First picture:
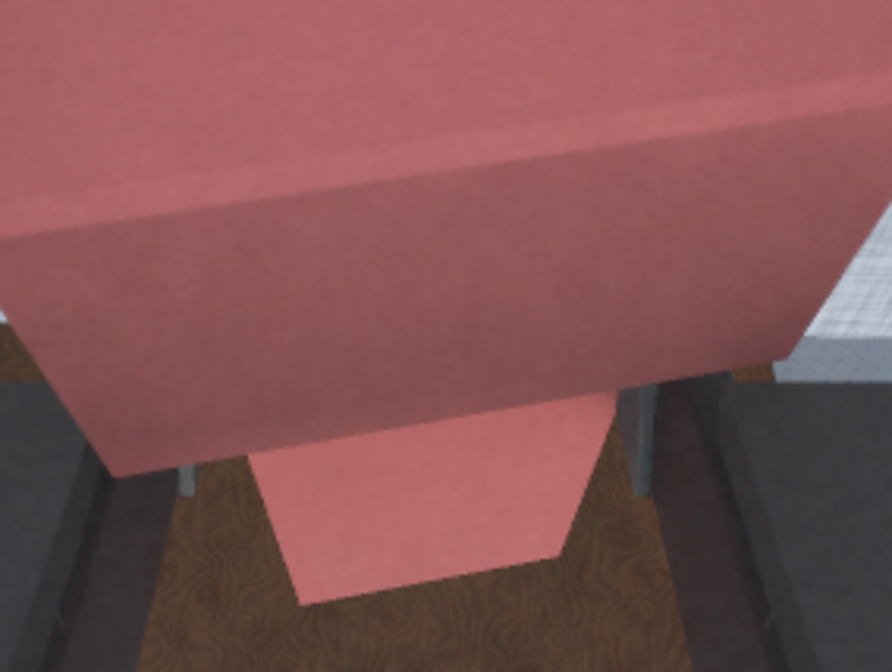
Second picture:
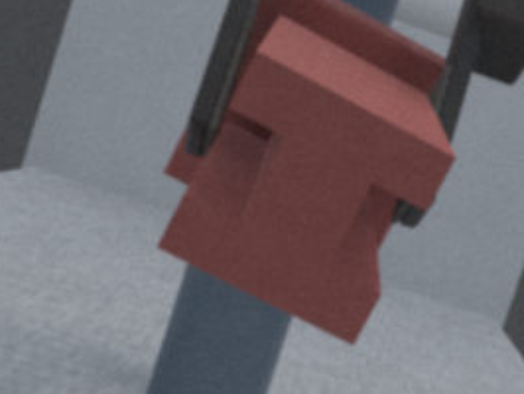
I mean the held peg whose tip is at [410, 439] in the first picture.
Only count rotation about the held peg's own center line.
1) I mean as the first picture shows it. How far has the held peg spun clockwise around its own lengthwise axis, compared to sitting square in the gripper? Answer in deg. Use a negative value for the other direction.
-9
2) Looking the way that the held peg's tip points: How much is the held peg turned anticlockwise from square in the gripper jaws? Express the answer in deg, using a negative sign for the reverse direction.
9
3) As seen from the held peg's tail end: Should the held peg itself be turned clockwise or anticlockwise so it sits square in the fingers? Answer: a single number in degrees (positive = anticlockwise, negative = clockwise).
-9
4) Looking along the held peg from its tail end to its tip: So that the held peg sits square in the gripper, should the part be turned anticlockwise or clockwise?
clockwise
